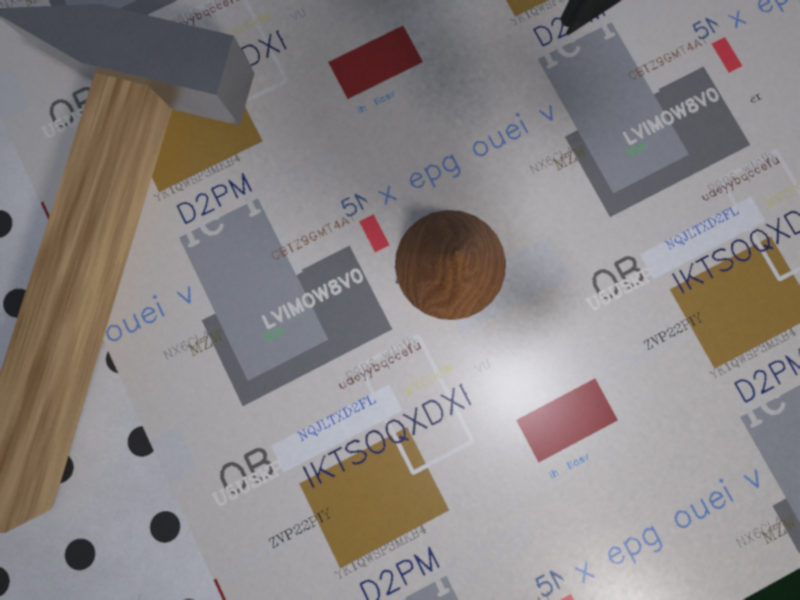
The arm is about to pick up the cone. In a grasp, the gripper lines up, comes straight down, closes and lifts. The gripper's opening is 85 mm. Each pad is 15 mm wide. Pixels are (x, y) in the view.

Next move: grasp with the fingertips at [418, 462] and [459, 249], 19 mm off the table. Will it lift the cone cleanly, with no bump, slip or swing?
No.
